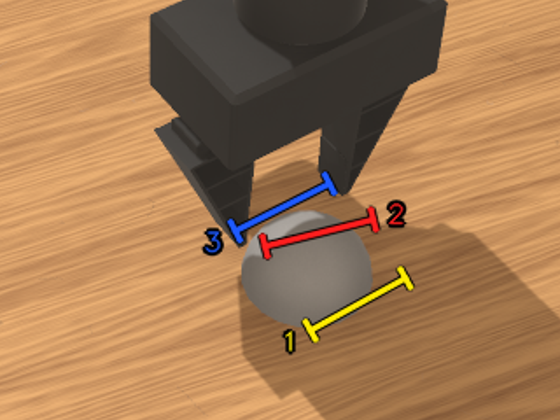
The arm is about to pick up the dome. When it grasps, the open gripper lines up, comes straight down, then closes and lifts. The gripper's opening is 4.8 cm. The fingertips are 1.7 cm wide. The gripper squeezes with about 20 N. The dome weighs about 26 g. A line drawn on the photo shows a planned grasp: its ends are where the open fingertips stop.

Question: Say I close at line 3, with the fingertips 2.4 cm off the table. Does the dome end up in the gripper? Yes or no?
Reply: No
